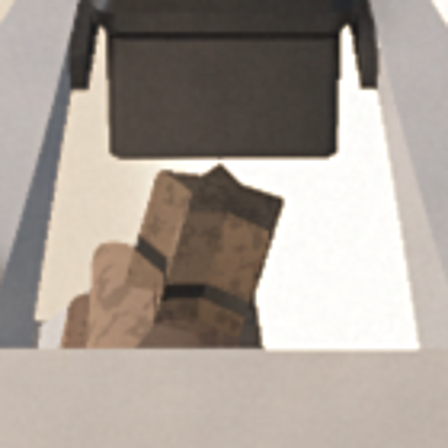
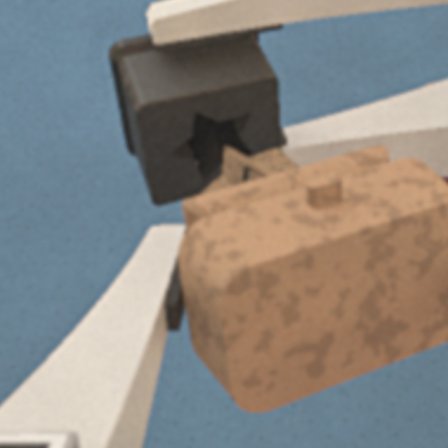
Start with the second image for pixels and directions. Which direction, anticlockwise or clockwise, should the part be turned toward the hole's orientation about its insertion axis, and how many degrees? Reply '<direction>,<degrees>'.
anticlockwise,3
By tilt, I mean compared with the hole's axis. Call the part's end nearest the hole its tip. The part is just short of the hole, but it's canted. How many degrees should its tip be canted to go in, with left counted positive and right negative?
-10°
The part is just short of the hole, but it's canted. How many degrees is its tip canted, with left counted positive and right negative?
+10°
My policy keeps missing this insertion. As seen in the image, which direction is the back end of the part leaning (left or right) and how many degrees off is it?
Right, 10 degrees
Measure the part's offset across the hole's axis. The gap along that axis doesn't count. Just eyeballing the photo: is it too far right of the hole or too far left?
It's too far right.
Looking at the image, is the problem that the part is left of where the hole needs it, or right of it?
It's right of it.
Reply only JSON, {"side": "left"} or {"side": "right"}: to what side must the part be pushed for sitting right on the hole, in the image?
{"side": "left"}
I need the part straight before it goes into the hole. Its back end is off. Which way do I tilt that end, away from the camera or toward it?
Away from the camera.
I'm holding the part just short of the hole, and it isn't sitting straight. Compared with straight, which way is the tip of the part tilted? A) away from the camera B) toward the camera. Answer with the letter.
A
